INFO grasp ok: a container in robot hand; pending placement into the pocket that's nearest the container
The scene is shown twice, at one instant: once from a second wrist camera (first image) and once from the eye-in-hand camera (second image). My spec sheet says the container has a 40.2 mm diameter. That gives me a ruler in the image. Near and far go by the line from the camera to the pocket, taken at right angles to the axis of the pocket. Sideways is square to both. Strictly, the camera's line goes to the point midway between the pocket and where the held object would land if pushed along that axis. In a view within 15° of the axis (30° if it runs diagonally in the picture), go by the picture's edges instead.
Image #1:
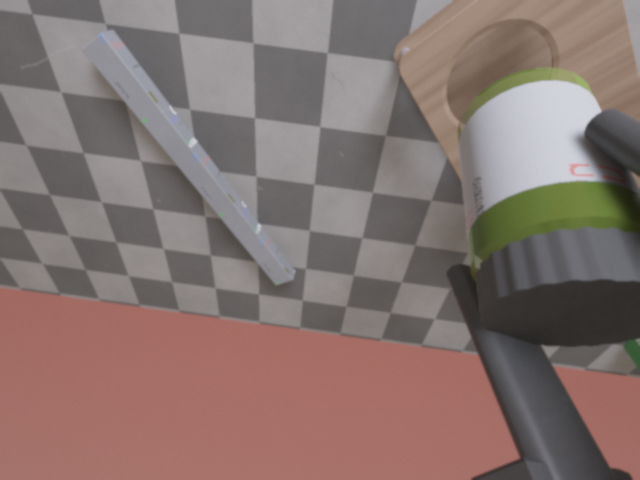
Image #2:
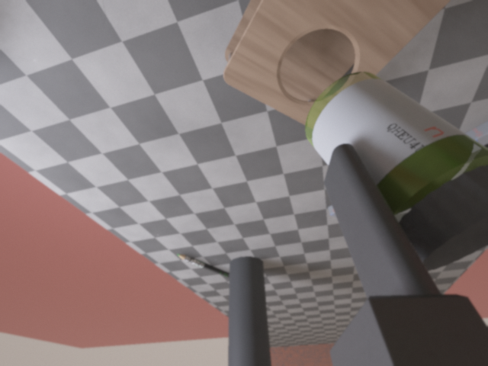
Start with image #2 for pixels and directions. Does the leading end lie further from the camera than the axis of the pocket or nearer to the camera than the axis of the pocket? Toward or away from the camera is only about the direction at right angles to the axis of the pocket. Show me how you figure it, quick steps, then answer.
Image #2: leading end at (341, 112), pocket at (317, 69)
Image #1: leading end at (519, 121), pocket at (498, 82)
Let g be the gap along the axis, d the offset away from image #2's camera, and s the offset to the right in image #2
s ≈ 2.6 mm
In image #2 it looks 22.6 mm out along the axis: 0.5 g + 0.87 d - 0.01 s = 22.6
In image #1 it looks 14.5 mm out along the axis: 0.41 g - 0.67 d + 0.62 s = 14.5
Solving: g = 38.1 mm, d = 4.1 mm
=> further
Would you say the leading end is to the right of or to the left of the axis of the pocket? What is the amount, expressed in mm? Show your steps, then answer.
Leading end at (341, 112), pocket at (317, 69)
Gap along the axis ≈ 38.3 mm
Pushed straight in, it lands at (324, 73)
Its miss has a component of 5.0 px to the right
Scale that way ≈ 1.92 px/mm
Offset = 5.0 / 1.92 = 2.6 mm
=> right, 2.6 mm
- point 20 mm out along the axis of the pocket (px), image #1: (514, 96)
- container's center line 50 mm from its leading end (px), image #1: (550, 238)
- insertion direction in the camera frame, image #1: [0.10, -0.62, 0.78]
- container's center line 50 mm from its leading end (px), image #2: (420, 184)
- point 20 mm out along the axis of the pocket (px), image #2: (325, 88)
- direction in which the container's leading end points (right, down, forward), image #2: [-0.31, -0.69, 0.65]
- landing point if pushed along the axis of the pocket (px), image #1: (487, 90)
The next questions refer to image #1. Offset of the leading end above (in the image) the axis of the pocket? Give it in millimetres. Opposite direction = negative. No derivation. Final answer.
-3.3
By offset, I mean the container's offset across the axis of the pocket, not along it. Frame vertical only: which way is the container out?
Toward the bottom
